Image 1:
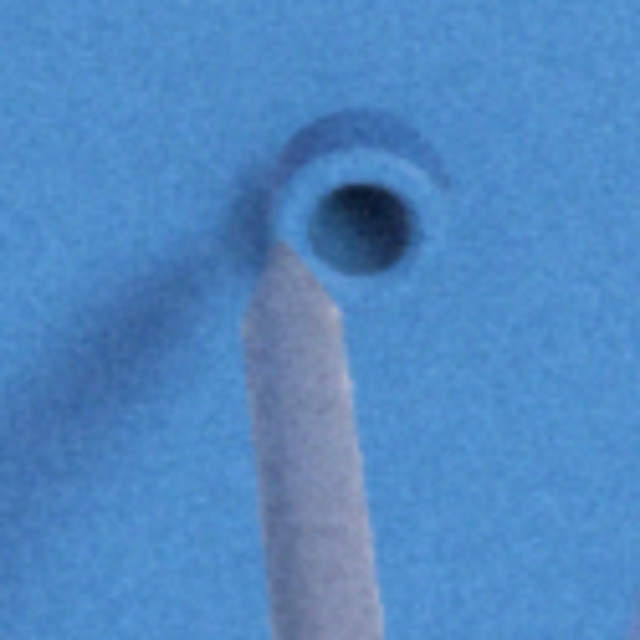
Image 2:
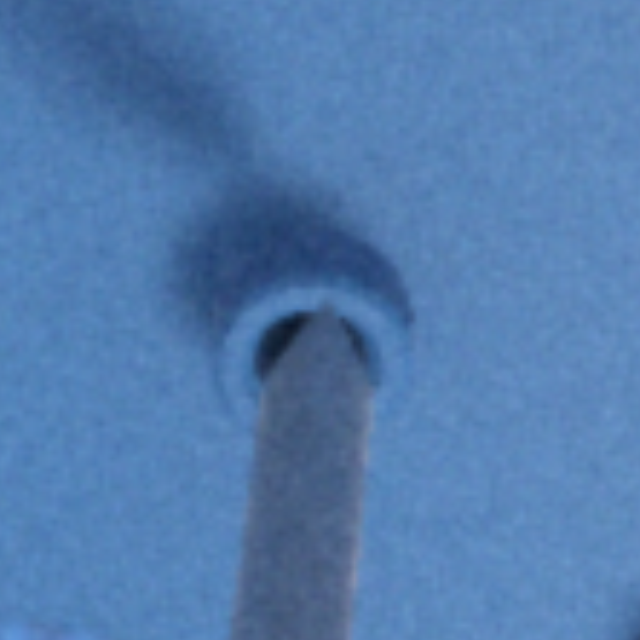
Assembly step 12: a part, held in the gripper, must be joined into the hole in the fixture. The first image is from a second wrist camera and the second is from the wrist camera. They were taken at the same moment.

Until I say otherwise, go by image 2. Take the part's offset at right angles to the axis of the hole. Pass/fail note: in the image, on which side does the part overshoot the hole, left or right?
Right
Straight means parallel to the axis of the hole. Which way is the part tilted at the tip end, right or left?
Right
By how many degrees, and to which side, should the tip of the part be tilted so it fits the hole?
4° to the left
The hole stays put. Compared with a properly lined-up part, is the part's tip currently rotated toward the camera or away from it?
The tip is rotated 3° toward the camera.
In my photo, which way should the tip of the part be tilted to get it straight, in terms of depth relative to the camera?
Away from the camera
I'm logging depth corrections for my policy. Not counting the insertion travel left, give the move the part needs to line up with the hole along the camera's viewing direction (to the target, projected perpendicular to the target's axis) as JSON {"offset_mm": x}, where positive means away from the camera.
{"offset_mm": 4}
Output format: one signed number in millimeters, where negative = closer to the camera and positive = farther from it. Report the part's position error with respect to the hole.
-4
